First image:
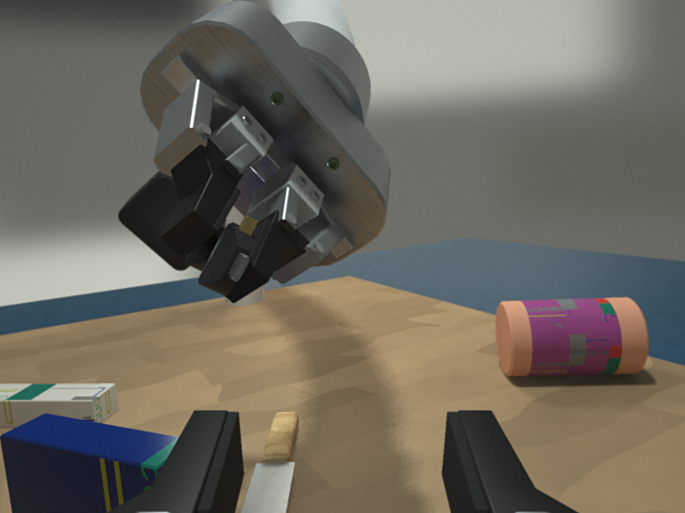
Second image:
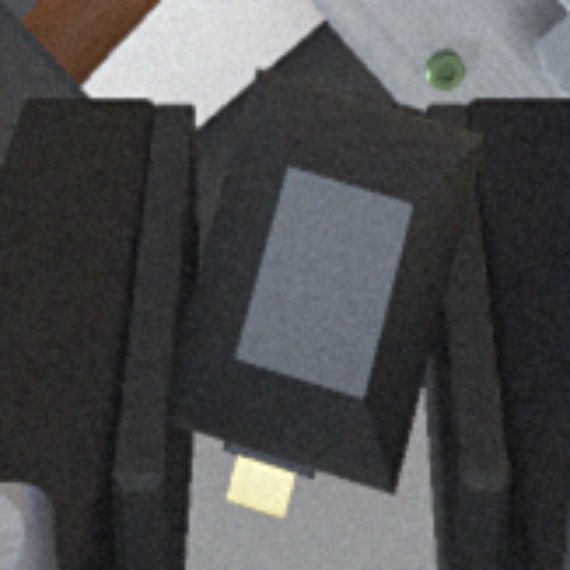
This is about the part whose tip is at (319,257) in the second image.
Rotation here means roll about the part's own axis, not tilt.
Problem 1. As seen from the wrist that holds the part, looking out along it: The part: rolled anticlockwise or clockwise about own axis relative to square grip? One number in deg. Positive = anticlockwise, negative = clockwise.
-16
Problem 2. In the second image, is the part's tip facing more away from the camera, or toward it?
Away
